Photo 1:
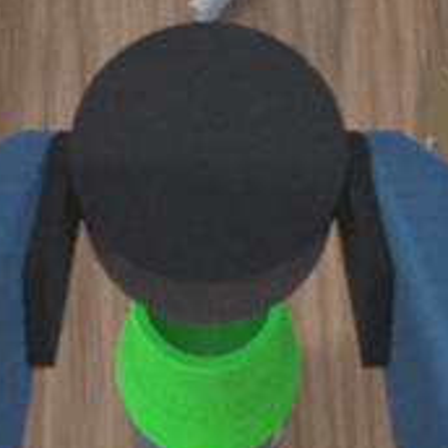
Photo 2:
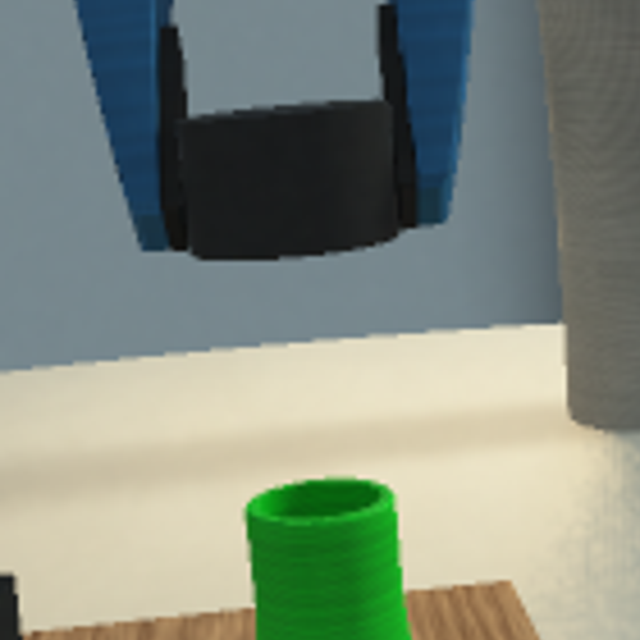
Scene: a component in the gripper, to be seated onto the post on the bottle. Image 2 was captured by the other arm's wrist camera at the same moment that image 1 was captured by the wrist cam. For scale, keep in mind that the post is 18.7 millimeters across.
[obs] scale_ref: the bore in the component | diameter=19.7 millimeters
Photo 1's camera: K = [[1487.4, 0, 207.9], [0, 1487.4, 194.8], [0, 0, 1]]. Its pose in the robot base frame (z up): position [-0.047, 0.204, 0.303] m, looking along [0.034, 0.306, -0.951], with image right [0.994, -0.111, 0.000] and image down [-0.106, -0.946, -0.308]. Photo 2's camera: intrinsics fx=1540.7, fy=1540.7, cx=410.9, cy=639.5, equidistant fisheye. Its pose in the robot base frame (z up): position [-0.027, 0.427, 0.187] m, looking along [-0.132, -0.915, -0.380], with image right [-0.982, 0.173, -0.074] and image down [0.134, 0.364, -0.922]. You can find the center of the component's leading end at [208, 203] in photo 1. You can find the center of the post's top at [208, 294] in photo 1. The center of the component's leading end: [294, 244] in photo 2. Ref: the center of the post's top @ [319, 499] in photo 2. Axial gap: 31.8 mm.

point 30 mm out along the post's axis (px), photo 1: [208, 220]
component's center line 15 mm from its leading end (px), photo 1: [208, 152]
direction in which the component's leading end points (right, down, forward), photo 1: [0.00, 0.31, 0.95]
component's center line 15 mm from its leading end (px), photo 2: [283, 117]
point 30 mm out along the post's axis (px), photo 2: [296, 258]
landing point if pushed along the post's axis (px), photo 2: [319, 502]
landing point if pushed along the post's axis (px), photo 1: [208, 284]
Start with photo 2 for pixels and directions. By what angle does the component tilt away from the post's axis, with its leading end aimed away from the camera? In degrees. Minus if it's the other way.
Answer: 0.0
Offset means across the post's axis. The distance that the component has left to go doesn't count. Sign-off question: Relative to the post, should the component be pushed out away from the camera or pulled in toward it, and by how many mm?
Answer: Out away from the camera, 1.2 mm
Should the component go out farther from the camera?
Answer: Yes
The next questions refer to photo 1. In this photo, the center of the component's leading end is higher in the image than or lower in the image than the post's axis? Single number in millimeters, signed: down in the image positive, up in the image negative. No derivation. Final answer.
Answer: -1.2
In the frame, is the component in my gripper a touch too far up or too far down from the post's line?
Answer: up
